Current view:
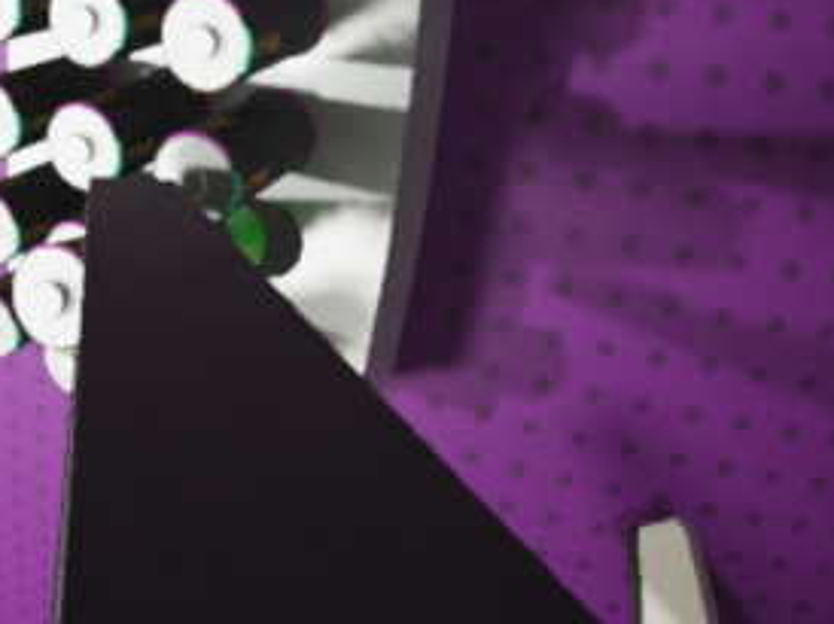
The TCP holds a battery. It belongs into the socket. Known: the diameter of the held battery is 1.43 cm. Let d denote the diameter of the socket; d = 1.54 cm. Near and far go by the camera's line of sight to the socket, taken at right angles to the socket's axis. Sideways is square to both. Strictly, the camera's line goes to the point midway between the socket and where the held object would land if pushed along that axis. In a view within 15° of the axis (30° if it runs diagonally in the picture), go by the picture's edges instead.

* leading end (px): x=228, y=239
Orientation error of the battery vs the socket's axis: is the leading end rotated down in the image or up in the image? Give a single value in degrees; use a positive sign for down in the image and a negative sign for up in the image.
+8
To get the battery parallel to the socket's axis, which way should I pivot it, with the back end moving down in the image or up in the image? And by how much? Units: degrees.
8° down
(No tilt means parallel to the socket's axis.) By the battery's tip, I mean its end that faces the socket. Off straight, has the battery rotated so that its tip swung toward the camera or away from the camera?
Away from the camera
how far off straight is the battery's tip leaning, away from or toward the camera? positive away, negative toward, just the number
+10°
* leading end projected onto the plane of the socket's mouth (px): x=240, y=230
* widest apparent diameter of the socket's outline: 86 px
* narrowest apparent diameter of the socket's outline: 72 px
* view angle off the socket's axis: 34°
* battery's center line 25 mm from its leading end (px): x=154, y=265
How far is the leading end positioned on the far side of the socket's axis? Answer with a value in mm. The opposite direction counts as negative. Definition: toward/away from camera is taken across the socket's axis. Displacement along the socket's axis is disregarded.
+3.0
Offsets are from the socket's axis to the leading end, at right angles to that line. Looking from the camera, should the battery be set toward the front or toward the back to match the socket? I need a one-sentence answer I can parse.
It should be set toward the front.
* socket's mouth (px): x=264, y=239
